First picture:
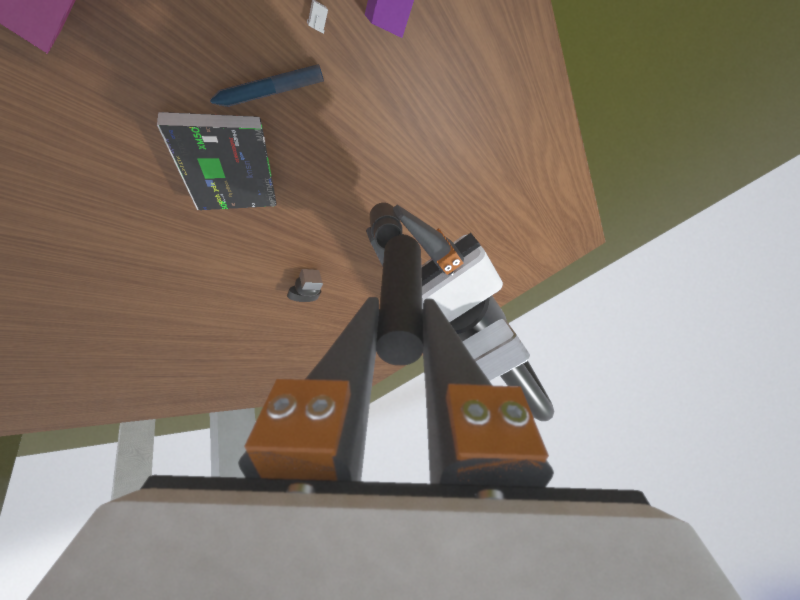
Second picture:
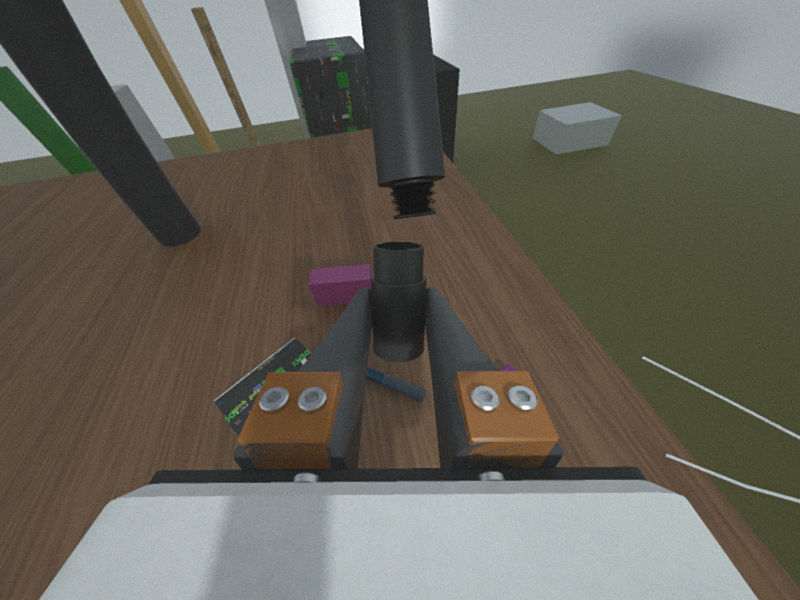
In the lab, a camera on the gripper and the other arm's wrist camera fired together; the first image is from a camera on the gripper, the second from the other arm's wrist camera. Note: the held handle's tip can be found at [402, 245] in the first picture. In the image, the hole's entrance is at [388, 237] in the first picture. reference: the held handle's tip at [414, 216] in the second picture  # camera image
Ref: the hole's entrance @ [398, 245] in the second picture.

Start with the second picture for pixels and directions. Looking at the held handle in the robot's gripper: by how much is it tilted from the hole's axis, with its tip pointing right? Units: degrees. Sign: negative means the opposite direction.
+7
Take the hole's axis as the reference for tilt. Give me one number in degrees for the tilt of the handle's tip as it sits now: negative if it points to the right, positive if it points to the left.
-7°
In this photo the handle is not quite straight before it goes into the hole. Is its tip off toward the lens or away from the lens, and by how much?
Toward the lens, 5°
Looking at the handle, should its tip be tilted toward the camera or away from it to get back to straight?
away
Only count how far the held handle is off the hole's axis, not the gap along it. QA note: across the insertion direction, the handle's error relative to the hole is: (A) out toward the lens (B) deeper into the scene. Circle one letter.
A
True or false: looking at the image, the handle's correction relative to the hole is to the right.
False
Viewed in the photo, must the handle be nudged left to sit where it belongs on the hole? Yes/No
Yes
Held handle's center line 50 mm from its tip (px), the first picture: [401, 284]
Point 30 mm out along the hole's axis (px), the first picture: [393, 256]
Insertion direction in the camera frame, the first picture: [-0.13, -0.57, 0.81]
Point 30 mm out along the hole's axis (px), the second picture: [398, 158]
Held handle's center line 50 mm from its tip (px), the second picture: [397, 44]
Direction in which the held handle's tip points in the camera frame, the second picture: [0.12, 0.95, 0.28]
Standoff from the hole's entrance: 11.1 mm
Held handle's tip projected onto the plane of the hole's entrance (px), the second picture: [414, 248]
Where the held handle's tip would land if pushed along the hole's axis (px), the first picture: [400, 238]
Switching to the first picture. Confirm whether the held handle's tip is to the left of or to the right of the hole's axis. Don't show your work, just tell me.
Right
